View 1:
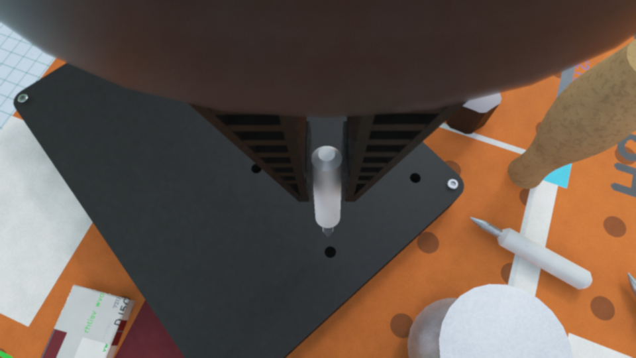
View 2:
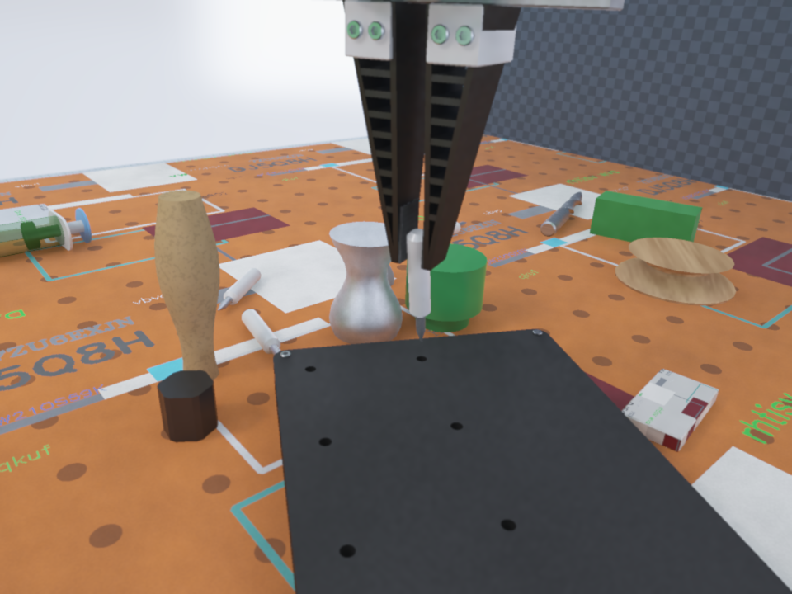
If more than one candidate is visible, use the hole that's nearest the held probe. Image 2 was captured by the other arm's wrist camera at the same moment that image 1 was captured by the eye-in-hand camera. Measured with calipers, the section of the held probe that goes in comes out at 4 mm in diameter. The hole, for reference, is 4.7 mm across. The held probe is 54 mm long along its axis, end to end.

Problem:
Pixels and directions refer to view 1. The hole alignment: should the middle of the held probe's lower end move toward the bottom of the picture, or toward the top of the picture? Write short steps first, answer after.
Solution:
Tip at (328, 236), hole at (330, 252)
Gap along the axis ≈ 11.1 mm
Pushed straight in, it lands at (328, 243)
Its miss has a component of 9.0 px toward the top of the picture
Scale that way ≈ 2.43 px/mm
Offset = 9.0 / 2.43 = 3.7 mm
=> down
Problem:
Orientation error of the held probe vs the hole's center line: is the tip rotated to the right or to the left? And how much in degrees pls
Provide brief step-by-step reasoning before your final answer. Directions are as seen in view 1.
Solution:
Tip at (328, 236)
50 mm back along its center line: (326, 161)
If it were straight, that would be at (328, 192)
The difference has a component of 1.4 px to the left
At about 3.59 px/mm, that's 1.4 / 3.59 = 0.4 mm
Its rear end leans asin(0.4 / 50) = 0° that way
=> 0 deg
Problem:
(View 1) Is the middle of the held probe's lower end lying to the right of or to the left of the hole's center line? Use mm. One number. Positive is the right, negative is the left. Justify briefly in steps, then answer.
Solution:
Tip at (328, 236), hole at (330, 252)
Gap along the axis ≈ 11.1 mm
Pushed straight in, it lands at (328, 243)
Its miss has a component of 2.1 px to the left
Scale that way ≈ 2.45 px/mm
Offset = 2.1 / 2.45 = 0.9 mm
=> -0.9
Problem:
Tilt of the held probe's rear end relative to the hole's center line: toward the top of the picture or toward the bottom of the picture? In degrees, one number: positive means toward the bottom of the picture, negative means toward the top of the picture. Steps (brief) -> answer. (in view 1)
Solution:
Tip at (328, 236)
50 mm back along its center line: (326, 161)
If it were straight, that would be at (328, 192)
The difference has a component of 32.3 px toward the top of the picture
At about 3.33 px/mm, that's 32.3 / 3.33 = 9.7 mm
Its rear end leans asin(9.7 / 50) = 11° that way, so its tip points toward the bottom of the picture
=> -11
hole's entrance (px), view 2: (421, 358)
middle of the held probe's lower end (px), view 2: (421, 340)
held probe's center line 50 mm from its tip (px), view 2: (418, 239)
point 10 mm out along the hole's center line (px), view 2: (422, 339)
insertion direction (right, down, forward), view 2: [-0.04, 0.90, 0.43]
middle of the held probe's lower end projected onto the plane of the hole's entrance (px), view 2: (419, 363)
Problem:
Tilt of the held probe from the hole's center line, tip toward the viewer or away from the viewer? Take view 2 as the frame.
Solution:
away
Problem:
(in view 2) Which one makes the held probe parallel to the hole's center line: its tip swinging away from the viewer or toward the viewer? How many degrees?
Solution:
toward, 10 deg
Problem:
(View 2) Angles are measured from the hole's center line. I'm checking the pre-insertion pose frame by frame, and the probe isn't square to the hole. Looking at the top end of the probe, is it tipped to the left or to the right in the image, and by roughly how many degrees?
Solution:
To the left, about 4°
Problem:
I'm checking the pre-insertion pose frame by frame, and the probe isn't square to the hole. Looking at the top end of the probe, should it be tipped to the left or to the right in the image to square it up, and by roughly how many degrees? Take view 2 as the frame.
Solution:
To the right, about 4°
